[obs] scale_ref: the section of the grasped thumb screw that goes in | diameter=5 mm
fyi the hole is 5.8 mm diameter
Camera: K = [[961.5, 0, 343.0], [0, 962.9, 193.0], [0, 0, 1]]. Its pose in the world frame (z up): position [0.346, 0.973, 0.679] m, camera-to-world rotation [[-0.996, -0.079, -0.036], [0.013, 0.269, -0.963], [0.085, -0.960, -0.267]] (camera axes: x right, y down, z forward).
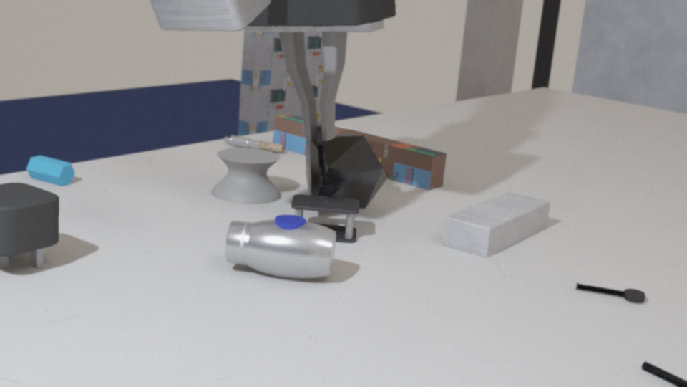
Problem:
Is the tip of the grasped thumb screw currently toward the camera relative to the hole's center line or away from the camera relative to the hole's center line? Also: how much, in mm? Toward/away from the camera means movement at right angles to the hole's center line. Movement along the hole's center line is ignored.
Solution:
Hard to tell from this view: somewhere between 3.0 mm toward and 8.0 mm away. A closer look or another angle would help.
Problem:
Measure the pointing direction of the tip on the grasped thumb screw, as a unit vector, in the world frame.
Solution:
[-0.15, 0.00, -0.99]
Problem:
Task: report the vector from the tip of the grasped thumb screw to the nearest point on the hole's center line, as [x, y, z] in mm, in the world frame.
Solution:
[-2.8, 1.1, 0.0]
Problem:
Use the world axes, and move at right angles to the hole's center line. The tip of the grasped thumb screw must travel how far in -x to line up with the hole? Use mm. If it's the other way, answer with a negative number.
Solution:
2.8
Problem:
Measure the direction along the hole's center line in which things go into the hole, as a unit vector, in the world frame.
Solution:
[0.00, 0.00, -1.00]
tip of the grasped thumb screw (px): (323, 185)
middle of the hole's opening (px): (326, 201)
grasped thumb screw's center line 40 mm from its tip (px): (319, 129)
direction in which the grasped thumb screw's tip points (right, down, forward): [0.06, 0.96, 0.27]
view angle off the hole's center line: 74°
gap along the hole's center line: 11.2 mm
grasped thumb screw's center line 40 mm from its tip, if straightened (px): (328, 129)
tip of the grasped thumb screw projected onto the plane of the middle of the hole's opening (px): (322, 200)
